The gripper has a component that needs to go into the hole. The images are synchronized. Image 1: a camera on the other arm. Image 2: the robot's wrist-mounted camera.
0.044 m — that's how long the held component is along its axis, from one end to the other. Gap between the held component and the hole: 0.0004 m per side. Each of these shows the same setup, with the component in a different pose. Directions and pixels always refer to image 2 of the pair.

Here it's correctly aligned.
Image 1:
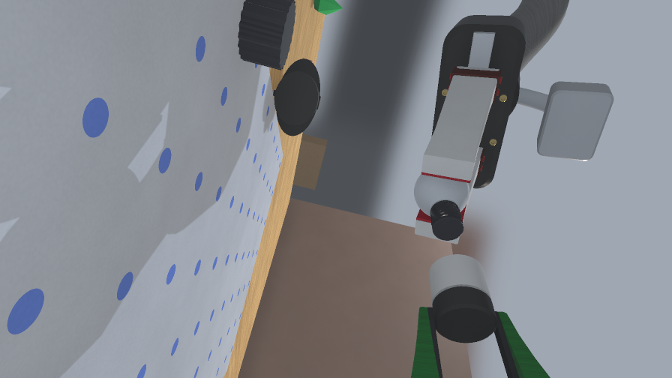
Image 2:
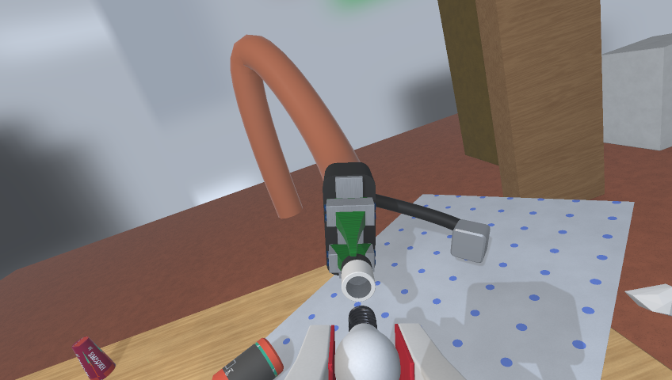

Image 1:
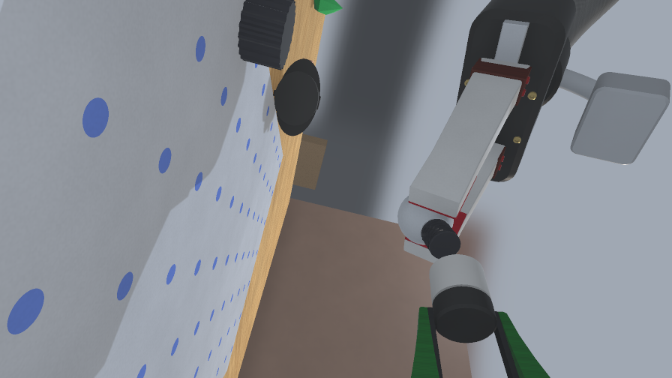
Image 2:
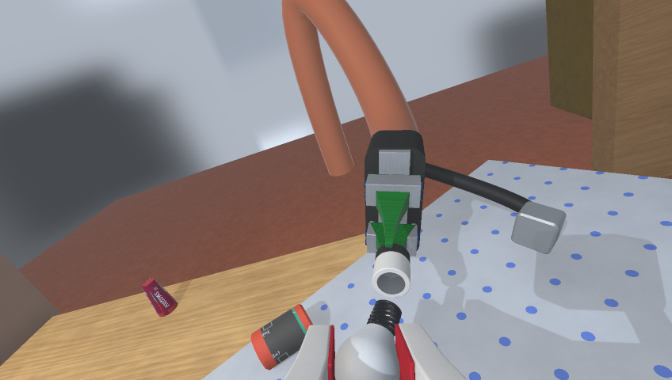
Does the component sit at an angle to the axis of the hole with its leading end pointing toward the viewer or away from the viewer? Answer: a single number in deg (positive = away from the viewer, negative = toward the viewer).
-12
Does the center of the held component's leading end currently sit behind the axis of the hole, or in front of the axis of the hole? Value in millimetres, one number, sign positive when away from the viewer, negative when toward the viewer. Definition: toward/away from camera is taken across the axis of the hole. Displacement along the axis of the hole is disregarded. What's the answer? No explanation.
2.2
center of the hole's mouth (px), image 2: (390, 283)
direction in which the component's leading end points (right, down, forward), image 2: [0.43, -0.57, 0.70]
